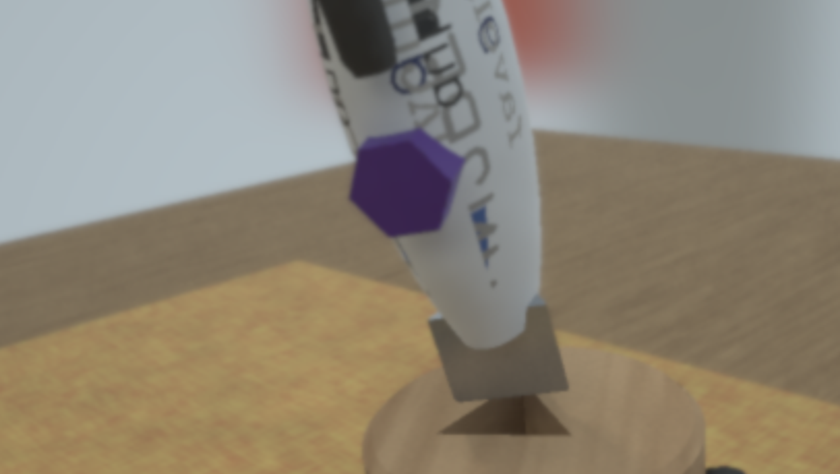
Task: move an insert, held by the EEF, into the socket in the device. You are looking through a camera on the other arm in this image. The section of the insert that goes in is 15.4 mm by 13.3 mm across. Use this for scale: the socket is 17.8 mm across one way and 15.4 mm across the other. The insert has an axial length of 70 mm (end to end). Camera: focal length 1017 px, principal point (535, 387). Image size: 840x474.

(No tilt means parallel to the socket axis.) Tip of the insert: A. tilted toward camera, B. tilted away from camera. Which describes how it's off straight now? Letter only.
B
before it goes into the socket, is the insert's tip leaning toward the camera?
no
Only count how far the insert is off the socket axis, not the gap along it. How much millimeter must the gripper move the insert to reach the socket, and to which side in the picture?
1.5 mm to the left
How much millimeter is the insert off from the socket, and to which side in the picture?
1.5 mm to the right
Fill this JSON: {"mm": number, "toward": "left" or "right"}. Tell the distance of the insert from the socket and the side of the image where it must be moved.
{"mm": 1.5, "toward": "left"}
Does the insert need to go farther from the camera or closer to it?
Closer to the camera, by 1.4 mm.
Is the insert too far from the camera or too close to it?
Too far from the camera, by 1.4 mm.
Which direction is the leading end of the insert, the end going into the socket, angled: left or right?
right
